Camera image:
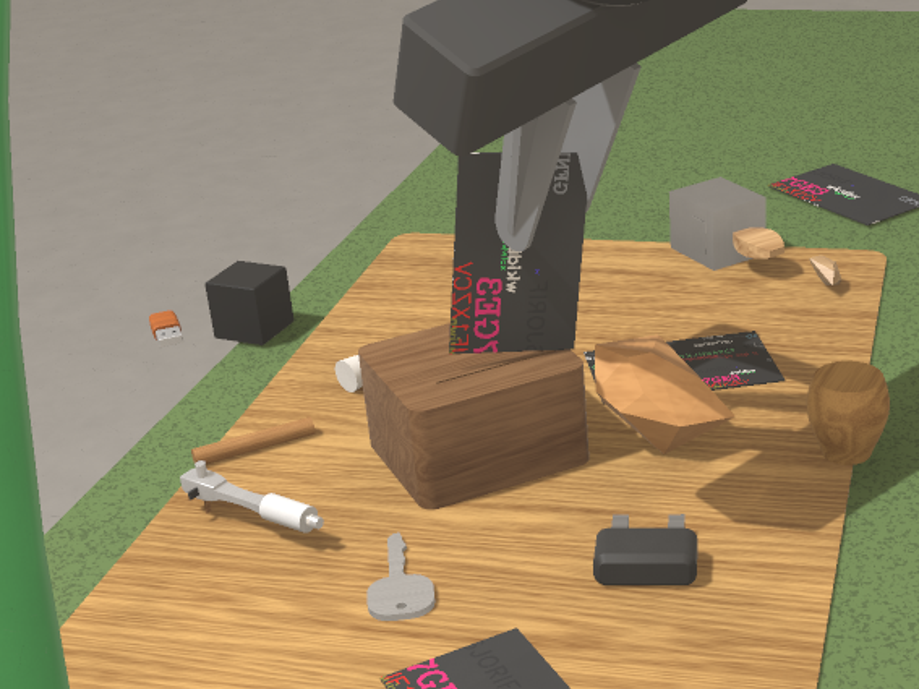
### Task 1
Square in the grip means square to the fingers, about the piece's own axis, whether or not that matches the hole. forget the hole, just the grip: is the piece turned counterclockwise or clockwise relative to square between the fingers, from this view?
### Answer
clockwise
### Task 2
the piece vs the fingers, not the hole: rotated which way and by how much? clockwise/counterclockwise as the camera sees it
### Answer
clockwise, 31°
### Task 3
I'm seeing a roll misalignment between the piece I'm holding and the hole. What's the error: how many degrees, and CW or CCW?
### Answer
11° CW
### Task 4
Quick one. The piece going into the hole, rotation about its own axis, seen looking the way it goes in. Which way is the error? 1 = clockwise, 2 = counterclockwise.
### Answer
1
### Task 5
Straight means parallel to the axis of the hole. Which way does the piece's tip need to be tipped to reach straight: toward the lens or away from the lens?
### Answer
Away from the lens, by 3°.
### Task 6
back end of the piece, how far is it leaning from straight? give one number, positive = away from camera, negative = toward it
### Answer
+3°
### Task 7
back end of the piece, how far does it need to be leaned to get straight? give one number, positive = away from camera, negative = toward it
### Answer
-3°
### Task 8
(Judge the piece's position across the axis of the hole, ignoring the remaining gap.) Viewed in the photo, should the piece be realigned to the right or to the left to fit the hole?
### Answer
Left
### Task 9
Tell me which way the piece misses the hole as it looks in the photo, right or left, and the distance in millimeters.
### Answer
Right, 6.9 millimeters
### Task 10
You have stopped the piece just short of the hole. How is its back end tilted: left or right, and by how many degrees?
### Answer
Right, 8°
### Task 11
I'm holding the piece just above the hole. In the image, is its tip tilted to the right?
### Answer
No
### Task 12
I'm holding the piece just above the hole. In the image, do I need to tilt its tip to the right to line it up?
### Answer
Yes
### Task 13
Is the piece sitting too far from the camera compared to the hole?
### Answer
Yes
